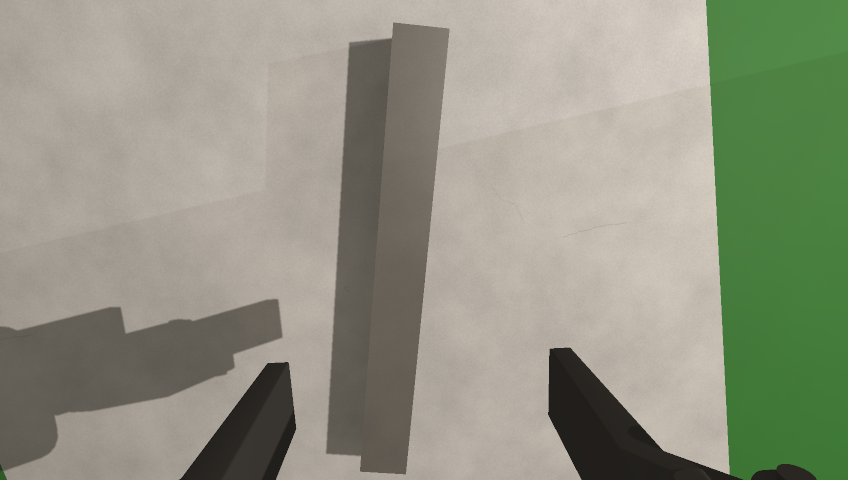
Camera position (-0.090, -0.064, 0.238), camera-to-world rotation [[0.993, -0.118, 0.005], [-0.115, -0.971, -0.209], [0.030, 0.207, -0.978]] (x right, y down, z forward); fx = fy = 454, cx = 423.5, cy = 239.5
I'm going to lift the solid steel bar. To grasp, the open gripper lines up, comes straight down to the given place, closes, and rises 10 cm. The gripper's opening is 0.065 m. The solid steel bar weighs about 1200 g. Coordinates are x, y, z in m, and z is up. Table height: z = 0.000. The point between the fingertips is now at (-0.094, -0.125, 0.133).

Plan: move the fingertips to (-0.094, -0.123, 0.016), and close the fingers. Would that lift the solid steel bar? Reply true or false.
true

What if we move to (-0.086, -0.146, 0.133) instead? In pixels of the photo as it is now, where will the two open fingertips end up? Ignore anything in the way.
(338, 464) and (584, 450)

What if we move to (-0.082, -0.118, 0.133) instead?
(338, 365) and (596, 352)
